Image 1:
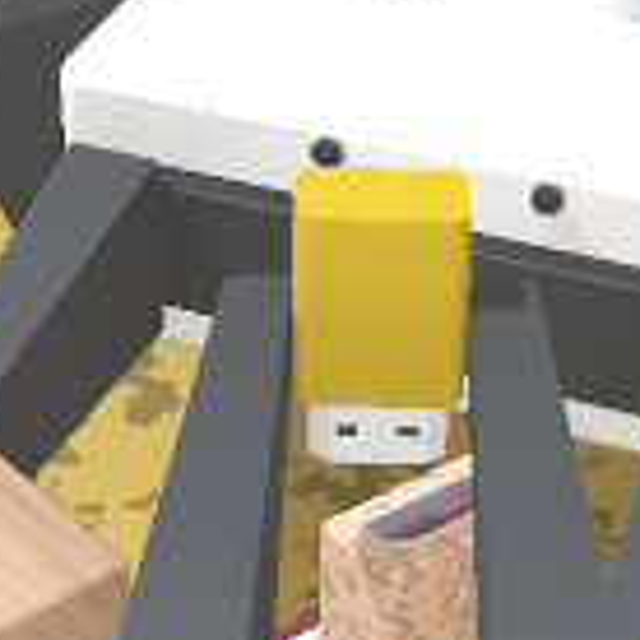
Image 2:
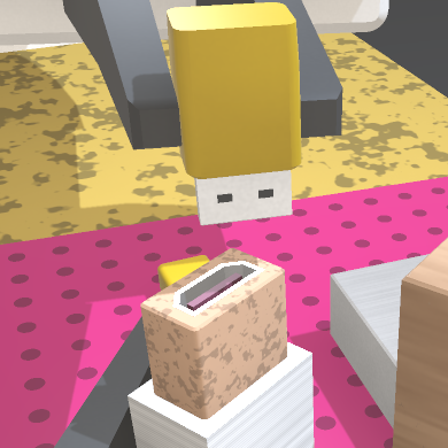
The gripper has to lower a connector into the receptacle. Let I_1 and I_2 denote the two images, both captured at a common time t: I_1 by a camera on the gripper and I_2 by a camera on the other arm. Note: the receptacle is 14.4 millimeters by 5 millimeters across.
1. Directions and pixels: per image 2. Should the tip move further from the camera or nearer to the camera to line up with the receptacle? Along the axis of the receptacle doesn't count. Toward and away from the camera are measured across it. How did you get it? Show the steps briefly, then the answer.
Image 2: tip at [244, 214], receptacle at [214, 285]
Image 1: tip at [376, 451], receptacle at [430, 512]
Let g be the gap along the axis, d the offset away from image 2's camera, and s the offset to the right in image 2
s ≈ 5.4 mm
In image 2 it looks 10.5 mm out along the axis: 0.84 g + 0.54 d - 0.01 s = 10.5
In image 1 it looks 5.9 mm out along the axis: 0.79 g - 0.62 d + 0.06 s = 5.9
Solving: g = 10.1 mm, d = 3.9 mm
Answer: nearer
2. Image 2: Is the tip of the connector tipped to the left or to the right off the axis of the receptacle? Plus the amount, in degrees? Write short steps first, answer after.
Tip at [244, 214]
30 mm back along its center line: [231, 16]
If it were straight, that would be at [231, 16]
The difference has a component of 0.0 px to the left
At about 7.54 px/mm, that's 0.0 / 7.54 = 0.0 mm
Its tail end leans asin(0.0 / 30) = 0° that way
Answer: 0 degrees
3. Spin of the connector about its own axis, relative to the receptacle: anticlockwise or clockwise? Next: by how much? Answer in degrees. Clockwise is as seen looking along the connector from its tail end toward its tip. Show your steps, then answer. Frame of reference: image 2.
Across its tip, its midline runs from [198, 219] to [289, 208]
Matched to the receptacle, that would run from [213, 232] to [273, 197]
So it's rolled about 39° clockwise
Answer: 39 degrees clockwise
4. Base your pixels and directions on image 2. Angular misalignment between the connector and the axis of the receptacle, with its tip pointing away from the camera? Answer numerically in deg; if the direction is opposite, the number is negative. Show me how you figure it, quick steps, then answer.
Tip at [244, 214]
30 mm back along its center line: [231, 16]
If it were straight, that would be at [231, 16]
The difference has a component of 0.0 px further from the camera
At about 2.34 px/mm, that's 0.0 / 2.34 = 0.0 mm
Its tail end leans asin(0.0 / 30) = 0° that way
Answer: 0
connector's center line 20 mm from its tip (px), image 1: [380, 284]
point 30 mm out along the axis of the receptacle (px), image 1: [441, 270]
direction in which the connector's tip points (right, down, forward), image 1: [-0.03, 0.84, 0.55]
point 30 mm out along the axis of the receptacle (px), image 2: [197, 101]
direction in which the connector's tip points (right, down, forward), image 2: [-0.04, 0.80, 0.60]
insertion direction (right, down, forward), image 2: [-0.04, 0.80, 0.60]
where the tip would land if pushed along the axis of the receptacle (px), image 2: [248, 269]
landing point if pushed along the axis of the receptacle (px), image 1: [375, 529]
